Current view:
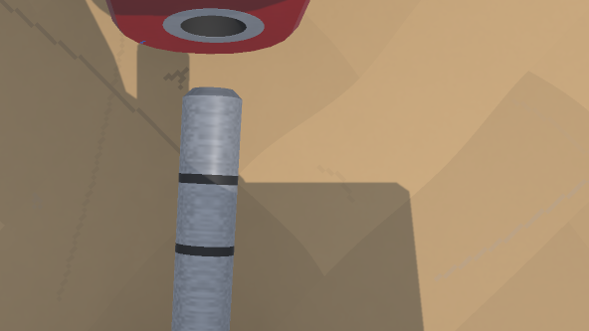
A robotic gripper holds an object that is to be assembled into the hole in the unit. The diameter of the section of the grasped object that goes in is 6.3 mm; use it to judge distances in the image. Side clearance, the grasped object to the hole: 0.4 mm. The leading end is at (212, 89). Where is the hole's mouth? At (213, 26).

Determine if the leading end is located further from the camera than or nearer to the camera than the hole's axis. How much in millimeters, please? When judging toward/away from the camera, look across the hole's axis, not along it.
0 mm

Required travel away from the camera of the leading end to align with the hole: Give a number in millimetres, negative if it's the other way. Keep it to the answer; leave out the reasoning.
0

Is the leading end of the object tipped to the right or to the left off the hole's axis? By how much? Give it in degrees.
1° right

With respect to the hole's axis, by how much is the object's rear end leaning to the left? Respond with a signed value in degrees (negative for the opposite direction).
1

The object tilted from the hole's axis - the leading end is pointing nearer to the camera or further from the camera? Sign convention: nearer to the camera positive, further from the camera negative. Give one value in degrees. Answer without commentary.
7

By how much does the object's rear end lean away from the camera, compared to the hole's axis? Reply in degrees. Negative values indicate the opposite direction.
7
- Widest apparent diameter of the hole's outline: 66 px
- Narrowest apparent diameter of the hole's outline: 22 px
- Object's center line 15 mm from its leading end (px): (205, 230)
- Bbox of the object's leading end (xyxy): [192, 87, 233, 92]
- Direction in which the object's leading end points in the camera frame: [0.05, -1.00, -0.09]
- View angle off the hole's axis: 71°
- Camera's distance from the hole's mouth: 7.9 cm
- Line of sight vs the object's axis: 83°
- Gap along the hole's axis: 7 mm
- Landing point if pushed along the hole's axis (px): (215, 26)
